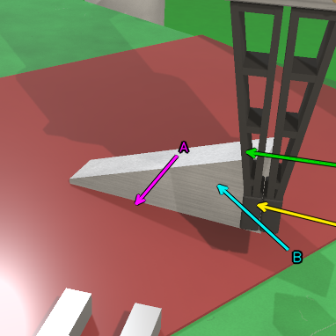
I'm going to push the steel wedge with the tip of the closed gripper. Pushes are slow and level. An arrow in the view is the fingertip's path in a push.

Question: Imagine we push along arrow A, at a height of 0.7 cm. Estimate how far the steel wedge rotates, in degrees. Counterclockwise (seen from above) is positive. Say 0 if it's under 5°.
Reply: 50
